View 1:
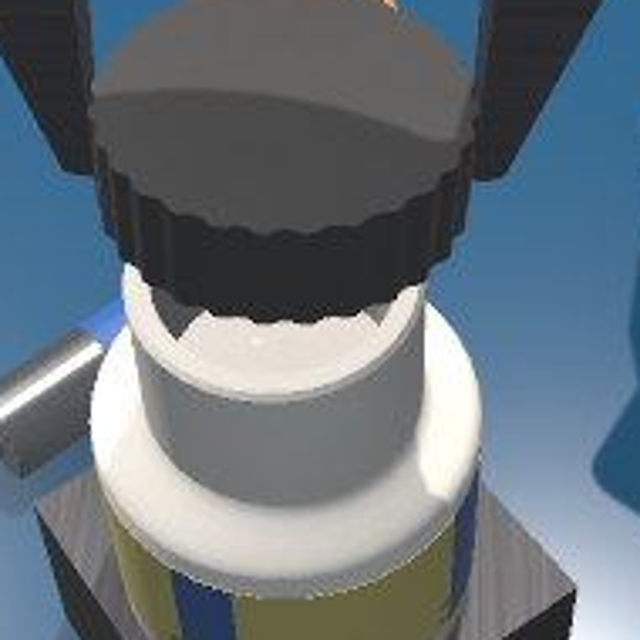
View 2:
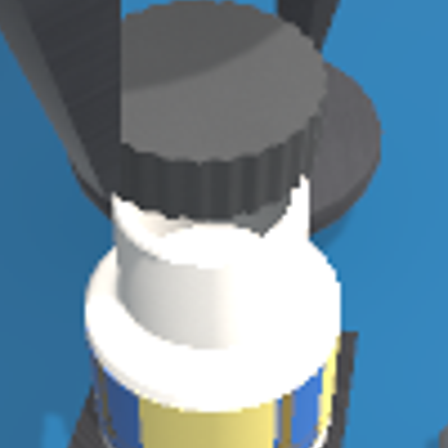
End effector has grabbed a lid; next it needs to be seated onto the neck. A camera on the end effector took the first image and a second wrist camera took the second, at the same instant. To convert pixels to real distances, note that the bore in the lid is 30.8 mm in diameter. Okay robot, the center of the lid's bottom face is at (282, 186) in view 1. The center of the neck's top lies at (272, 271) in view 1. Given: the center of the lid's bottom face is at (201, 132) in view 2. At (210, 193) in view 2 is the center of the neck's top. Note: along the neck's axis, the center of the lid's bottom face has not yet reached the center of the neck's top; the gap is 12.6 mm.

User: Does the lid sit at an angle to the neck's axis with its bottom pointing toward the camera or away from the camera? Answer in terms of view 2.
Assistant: Away

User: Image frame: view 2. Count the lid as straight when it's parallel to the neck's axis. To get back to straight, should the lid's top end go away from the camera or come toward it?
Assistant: Away

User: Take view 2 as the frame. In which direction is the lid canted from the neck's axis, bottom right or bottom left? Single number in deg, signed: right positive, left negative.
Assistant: -1

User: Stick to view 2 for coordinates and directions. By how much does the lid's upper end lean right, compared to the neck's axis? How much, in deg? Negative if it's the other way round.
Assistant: 1

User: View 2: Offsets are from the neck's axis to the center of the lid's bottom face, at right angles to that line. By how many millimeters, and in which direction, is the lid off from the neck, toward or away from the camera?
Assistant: 1.1 mm toward the camera

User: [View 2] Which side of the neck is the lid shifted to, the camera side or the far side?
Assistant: The camera side, 1.1 mm.

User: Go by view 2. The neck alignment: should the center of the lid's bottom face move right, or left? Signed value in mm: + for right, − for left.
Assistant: 1.1

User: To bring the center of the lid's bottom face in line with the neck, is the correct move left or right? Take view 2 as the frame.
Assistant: Right

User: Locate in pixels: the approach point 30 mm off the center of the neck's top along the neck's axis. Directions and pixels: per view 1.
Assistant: (254, 53)

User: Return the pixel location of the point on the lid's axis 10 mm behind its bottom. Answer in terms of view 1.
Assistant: (282, 105)

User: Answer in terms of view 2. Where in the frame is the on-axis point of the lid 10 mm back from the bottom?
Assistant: (201, 79)

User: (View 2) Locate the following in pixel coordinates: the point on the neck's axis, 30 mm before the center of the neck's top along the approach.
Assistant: (206, 25)

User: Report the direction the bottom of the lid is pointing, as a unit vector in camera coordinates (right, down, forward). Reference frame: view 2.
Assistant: [0.04, 0.76, 0.65]

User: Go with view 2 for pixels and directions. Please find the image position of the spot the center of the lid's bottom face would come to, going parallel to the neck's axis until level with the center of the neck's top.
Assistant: (203, 198)

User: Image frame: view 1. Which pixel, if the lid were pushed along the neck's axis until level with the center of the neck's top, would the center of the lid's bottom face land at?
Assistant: (288, 271)

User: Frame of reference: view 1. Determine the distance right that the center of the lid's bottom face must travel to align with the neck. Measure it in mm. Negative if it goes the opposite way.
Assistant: -1.5
